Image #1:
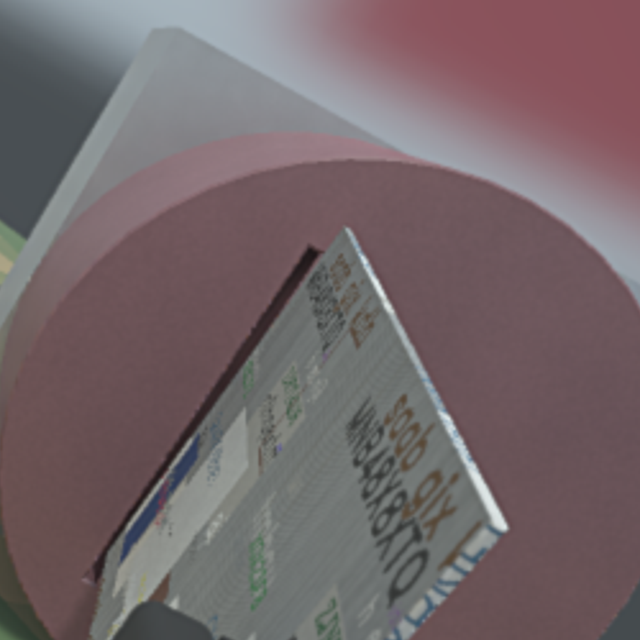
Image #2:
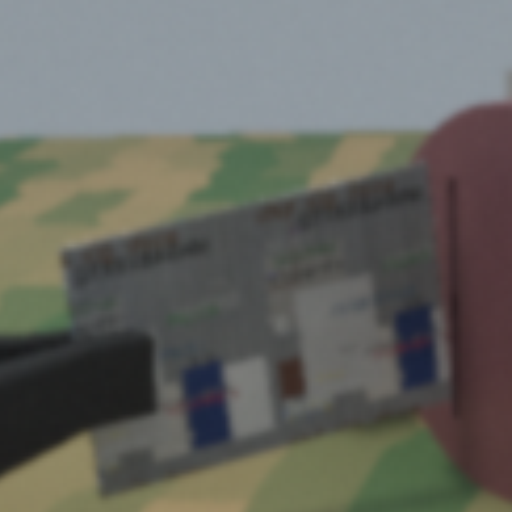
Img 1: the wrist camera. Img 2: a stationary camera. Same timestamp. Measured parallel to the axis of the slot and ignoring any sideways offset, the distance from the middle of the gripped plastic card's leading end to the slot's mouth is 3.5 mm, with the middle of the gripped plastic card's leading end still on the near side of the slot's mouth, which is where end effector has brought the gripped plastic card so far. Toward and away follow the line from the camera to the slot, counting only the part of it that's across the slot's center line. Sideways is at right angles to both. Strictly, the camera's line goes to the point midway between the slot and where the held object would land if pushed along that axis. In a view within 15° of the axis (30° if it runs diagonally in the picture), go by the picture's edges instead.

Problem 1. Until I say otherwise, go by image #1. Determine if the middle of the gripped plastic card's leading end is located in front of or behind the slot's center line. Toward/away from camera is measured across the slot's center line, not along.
in front
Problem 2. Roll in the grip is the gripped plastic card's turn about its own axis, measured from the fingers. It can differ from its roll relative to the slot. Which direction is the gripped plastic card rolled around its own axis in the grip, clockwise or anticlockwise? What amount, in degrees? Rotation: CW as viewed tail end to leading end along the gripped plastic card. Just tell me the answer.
anticlockwise, 1 degree
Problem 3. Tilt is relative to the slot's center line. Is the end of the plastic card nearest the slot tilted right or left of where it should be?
right
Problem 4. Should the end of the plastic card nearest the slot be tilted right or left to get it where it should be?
left
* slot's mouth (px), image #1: [196, 425]
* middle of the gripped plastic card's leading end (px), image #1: [220, 402]
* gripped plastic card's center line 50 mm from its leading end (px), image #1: [216, 579]
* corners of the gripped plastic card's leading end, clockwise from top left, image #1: [336, 235], [343, 239], [118, 548], [113, 544]
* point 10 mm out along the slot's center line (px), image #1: [209, 451]
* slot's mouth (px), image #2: [452, 301]
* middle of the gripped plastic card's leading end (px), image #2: [439, 282]
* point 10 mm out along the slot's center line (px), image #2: [417, 308]
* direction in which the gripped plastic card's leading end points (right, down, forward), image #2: [0.88, -0.27, 0.38]
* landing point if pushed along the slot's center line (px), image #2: [451, 279]
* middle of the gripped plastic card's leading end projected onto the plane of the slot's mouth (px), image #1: [215, 394]
